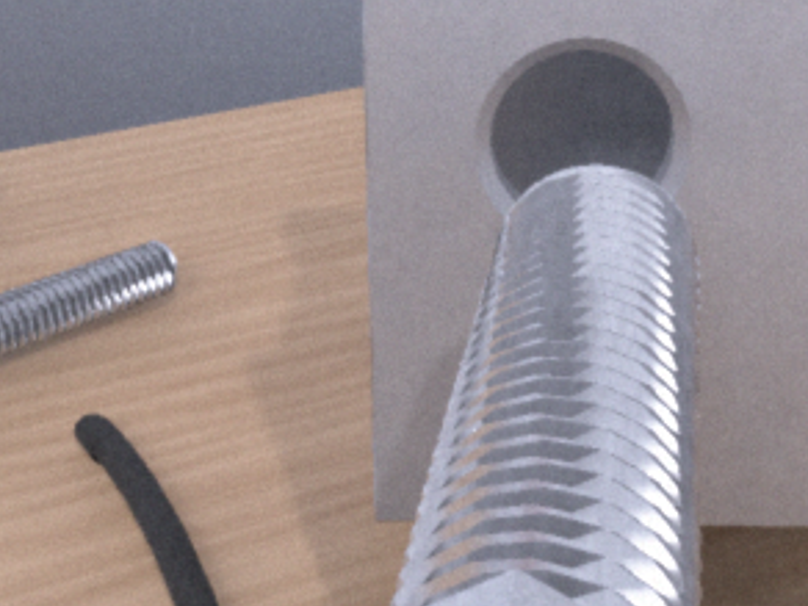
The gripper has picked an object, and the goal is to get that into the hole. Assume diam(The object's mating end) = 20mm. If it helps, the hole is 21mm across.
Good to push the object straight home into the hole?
No. Tilt the object's tail end 6 degrees right, pivoting on its leading end. Shift the object 1 mm towards the camera. Then push it straight in.
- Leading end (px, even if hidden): (595, 258)
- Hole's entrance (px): (582, 145)
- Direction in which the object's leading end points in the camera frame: [0.14, -0.44, 0.89]
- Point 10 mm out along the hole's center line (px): (586, 173)
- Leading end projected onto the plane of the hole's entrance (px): (582, 154)
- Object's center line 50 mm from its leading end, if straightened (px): (628, 511)
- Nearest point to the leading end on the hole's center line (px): (596, 247)
